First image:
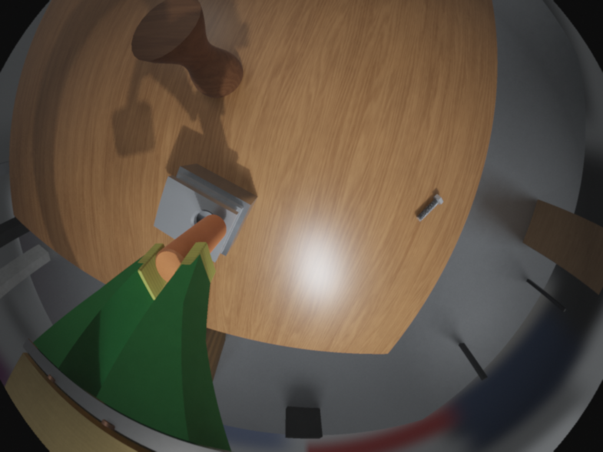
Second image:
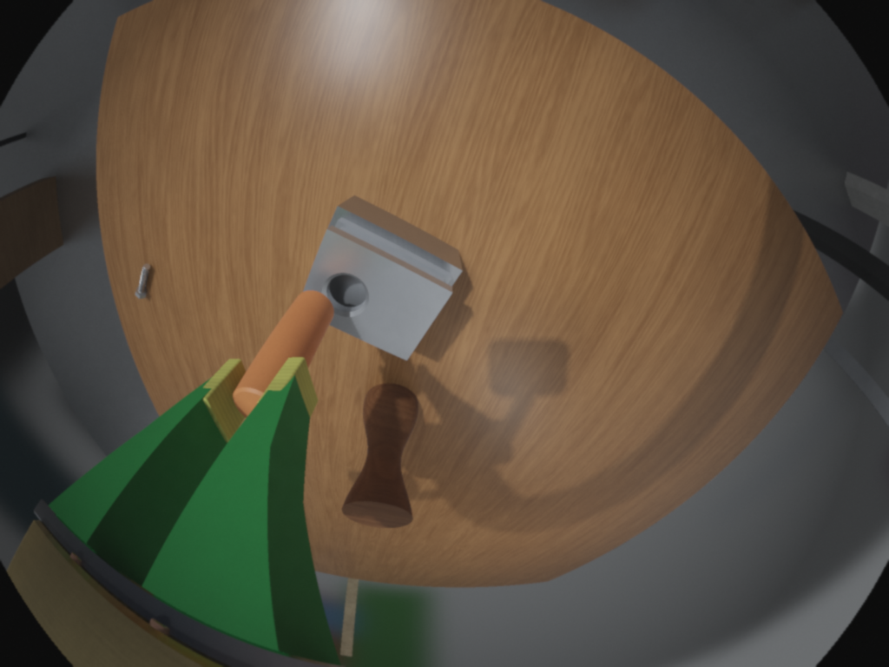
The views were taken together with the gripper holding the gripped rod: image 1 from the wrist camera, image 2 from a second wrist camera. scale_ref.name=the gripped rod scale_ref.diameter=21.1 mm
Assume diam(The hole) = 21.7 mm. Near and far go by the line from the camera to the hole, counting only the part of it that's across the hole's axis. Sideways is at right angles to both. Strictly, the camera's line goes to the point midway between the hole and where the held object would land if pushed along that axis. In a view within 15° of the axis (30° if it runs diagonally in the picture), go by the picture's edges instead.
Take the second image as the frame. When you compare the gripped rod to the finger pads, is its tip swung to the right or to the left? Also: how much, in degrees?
Right, 1.5°
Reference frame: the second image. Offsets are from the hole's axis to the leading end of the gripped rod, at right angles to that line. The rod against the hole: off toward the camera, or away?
away
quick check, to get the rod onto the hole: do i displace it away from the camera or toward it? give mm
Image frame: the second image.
toward the camera, 9 mm
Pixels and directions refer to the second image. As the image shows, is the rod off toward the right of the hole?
No
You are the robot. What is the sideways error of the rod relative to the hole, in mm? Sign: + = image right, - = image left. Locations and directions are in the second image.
-10 mm
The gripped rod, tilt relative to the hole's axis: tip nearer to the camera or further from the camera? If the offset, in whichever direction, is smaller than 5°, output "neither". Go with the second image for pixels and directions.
neither
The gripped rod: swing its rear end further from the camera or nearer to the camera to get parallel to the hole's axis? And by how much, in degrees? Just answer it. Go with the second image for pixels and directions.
Nearer, 2.1°
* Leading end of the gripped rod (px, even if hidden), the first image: (214, 227)
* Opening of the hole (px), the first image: (204, 224)
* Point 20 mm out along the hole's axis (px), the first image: (194, 233)
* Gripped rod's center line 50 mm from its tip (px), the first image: (185, 255)
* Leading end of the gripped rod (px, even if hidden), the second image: (314, 307)
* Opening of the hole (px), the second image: (345, 295)
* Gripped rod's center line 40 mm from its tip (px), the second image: (283, 360)
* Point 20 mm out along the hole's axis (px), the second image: (334, 315)
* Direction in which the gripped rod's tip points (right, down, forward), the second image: [0.00, -0.59, 0.81]
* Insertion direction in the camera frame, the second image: [-0.02, -0.56, 0.83]
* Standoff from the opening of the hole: 11 mm
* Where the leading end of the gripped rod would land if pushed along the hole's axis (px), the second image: (321, 298)
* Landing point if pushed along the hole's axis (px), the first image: (218, 223)
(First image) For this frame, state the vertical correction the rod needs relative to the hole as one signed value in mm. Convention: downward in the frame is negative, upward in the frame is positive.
-1 mm
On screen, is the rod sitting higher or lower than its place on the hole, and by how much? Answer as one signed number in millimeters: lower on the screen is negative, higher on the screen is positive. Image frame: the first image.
+1 mm
